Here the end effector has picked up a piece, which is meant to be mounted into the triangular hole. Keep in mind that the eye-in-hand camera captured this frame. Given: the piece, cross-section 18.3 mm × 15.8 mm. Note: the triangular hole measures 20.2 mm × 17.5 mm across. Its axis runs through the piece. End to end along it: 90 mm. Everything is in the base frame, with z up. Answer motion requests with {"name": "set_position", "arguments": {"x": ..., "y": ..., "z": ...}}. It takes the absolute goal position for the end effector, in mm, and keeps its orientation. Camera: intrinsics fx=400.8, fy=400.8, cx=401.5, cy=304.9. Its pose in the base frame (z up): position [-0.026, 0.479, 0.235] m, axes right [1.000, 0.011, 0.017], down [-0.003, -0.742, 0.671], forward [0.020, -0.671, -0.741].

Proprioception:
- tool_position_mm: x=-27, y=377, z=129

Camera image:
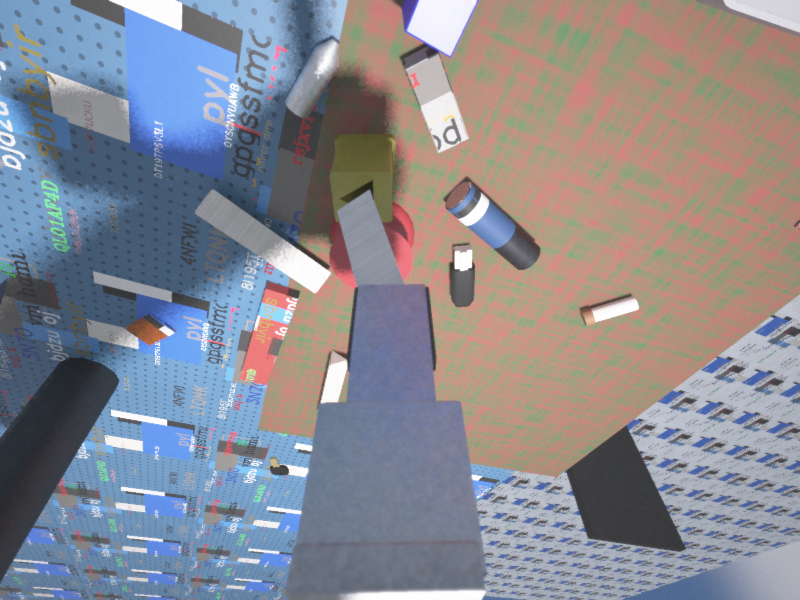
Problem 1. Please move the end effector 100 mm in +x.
{"name": "set_position", "arguments": {"x": 73, "y": 377, "z": 129}}
